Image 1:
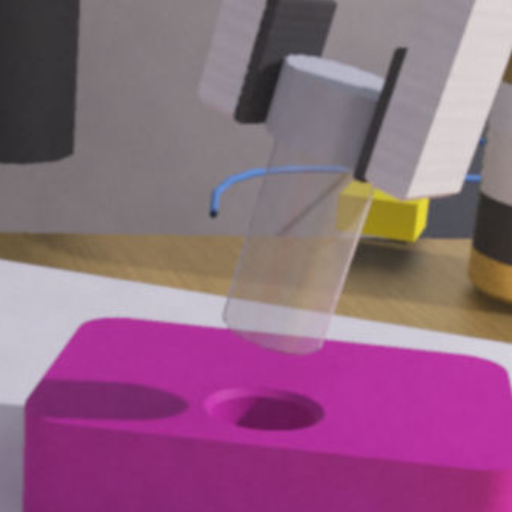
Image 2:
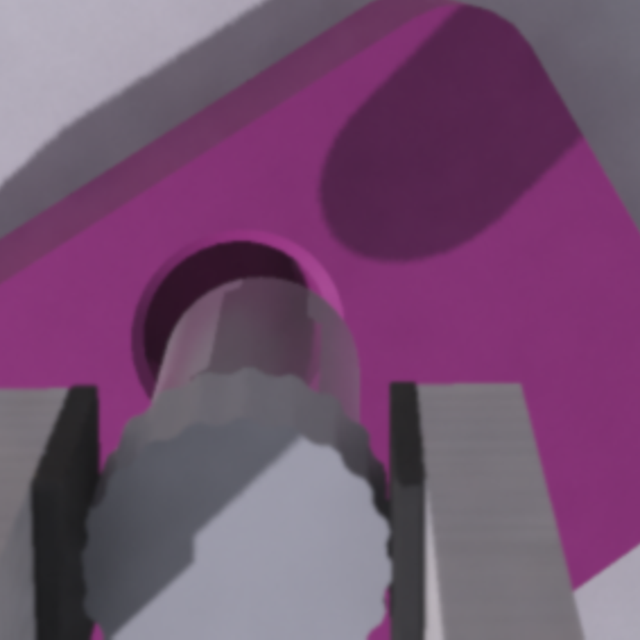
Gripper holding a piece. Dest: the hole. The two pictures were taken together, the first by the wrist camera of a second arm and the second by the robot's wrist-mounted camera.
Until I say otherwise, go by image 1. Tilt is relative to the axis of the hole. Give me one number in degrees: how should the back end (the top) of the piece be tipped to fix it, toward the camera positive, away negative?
-3.4°

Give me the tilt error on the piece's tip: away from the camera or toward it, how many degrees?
Away from the camera, 3.4°

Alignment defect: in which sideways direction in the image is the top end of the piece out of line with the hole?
Right

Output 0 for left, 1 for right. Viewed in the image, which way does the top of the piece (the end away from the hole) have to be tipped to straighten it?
0

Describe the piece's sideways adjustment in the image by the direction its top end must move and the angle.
Left, 12.0°
